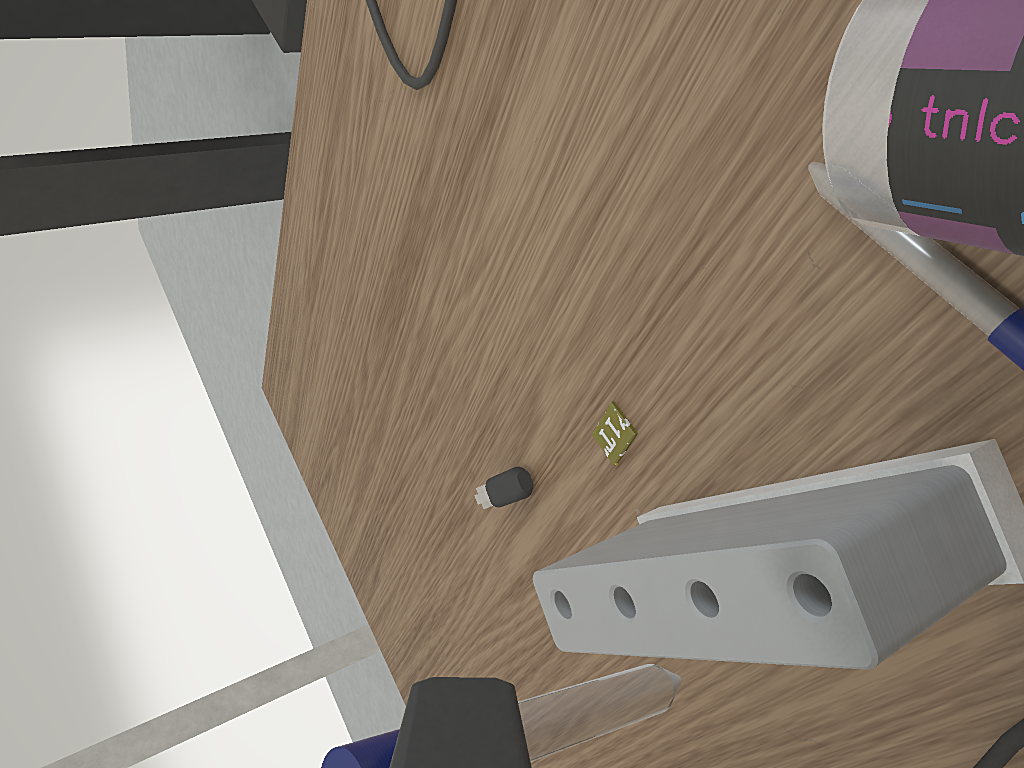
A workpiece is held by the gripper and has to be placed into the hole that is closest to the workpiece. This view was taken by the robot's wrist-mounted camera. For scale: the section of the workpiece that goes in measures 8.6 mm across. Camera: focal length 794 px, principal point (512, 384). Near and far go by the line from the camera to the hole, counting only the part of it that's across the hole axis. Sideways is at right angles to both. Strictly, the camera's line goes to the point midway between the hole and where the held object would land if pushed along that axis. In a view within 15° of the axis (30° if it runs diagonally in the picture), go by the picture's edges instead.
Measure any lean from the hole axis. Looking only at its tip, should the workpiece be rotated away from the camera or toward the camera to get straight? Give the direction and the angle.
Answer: Toward the camera, 22°
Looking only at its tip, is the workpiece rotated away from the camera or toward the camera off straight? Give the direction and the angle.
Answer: Away from the camera, 22°
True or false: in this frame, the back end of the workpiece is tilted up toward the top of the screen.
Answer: True
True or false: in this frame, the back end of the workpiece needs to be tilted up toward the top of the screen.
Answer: False
